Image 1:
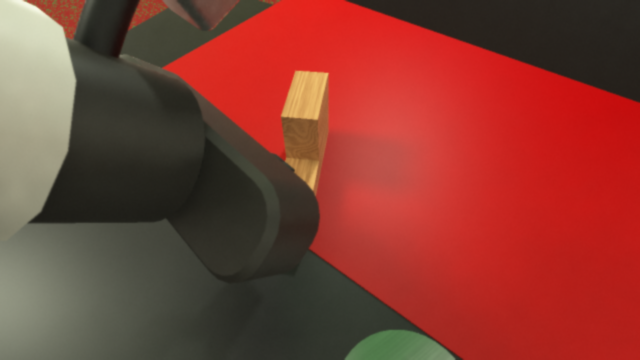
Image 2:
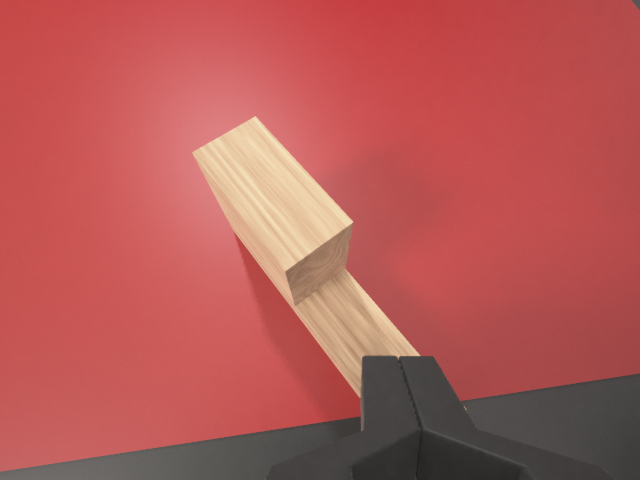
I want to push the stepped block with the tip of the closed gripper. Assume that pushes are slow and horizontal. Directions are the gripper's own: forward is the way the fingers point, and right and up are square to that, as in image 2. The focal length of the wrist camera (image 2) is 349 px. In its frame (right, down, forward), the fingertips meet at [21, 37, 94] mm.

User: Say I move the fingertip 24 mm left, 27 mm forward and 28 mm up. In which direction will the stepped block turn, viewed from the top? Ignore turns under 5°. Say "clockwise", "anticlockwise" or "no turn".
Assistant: no turn

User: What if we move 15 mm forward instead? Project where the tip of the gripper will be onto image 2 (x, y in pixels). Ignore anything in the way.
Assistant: [386, 344]

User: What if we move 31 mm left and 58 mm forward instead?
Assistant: [297, 283]

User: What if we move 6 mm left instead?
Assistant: [375, 378]

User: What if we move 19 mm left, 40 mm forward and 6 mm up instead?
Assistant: [324, 289]
